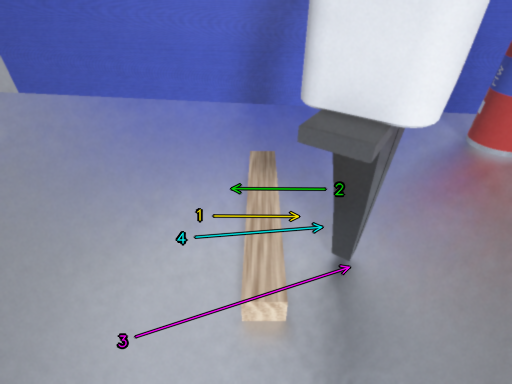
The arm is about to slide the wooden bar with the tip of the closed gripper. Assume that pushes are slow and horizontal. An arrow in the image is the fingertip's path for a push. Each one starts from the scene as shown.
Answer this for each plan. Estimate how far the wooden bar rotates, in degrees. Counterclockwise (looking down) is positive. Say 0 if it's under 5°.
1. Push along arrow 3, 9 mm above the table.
41
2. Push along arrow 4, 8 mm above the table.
42
